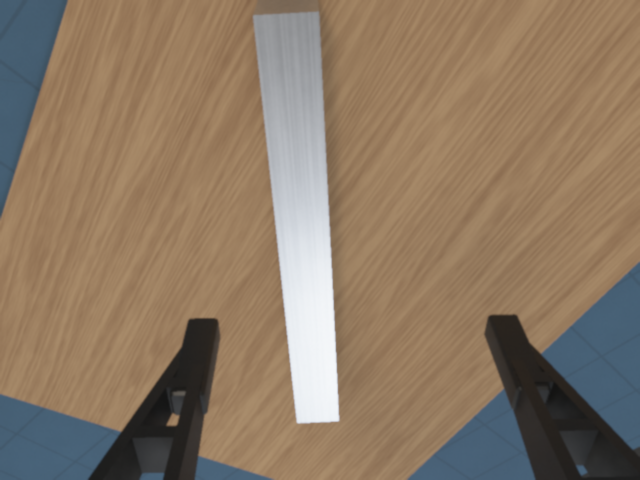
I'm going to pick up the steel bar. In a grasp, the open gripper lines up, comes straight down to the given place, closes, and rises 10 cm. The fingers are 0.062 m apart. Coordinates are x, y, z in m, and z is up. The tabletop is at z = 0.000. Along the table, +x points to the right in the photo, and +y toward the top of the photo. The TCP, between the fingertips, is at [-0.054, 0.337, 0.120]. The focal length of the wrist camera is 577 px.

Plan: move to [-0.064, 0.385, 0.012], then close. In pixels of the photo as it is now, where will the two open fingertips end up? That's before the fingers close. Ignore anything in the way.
[216, 9] and [397, 8]

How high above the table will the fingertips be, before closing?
0.012 m

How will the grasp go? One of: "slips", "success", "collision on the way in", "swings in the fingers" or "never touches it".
swings in the fingers

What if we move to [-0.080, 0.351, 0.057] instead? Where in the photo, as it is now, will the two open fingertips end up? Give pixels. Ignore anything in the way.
[154, 156] and [355, 155]

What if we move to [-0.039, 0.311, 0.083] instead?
[291, 308] and [488, 305]

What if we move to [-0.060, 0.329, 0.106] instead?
[207, 314] and [443, 311]

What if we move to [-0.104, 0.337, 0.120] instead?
[3, 331] and [272, 327]

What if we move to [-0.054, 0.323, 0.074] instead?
[242, 260] and [440, 258]

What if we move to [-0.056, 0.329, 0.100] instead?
[223, 302] and [452, 299]
